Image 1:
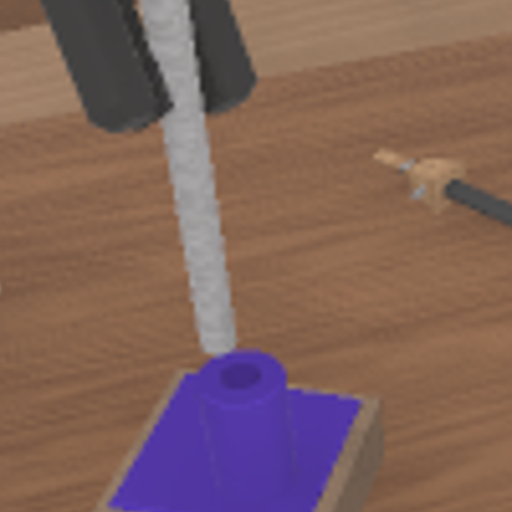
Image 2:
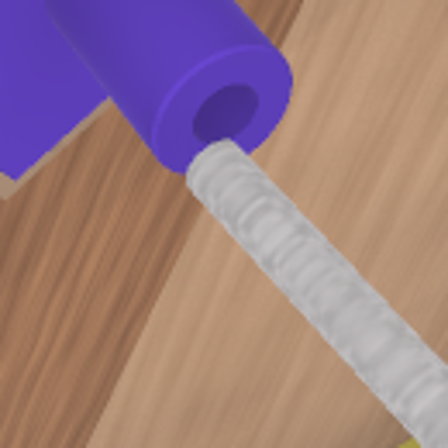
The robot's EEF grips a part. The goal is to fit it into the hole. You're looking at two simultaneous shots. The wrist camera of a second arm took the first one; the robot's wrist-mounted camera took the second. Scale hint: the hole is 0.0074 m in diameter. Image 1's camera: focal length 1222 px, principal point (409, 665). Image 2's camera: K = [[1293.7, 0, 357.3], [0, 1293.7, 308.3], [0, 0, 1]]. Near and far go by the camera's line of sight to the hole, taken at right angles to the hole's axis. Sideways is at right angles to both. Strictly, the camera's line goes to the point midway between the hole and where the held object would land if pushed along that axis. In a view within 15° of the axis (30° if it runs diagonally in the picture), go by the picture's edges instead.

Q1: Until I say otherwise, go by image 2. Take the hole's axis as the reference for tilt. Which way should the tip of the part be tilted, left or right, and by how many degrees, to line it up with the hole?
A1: Right, 4 degrees
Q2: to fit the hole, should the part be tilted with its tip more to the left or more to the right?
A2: right
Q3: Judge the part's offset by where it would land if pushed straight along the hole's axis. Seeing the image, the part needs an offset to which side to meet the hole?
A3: The right
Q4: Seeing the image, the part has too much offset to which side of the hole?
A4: The left
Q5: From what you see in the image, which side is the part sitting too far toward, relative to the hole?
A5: The left
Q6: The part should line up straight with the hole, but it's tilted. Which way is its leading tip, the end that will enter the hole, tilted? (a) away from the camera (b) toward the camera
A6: b
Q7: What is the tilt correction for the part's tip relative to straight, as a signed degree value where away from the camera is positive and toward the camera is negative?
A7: +5°
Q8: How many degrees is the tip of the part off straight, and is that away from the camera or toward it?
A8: 5°, toward the camera
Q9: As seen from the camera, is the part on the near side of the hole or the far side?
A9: near
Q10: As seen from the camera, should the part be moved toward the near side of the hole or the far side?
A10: far
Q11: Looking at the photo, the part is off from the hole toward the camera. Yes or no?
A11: Yes
